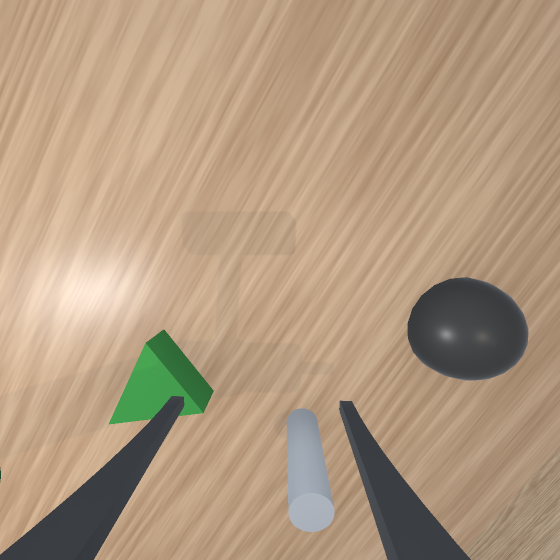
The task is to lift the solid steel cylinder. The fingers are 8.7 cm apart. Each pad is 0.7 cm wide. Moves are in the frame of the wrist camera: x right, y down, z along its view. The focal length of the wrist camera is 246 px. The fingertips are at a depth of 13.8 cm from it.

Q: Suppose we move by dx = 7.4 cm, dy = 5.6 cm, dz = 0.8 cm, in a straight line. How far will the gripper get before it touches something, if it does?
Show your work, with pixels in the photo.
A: Path of the gripper's tip: (261, 402) to (387, 490)
Height above the table: 4.6 cm to 4.6 cm
After 7.5 cm, a finger hits the solid steel cylinder at (289, 511).
Answer: About 7.5 cm
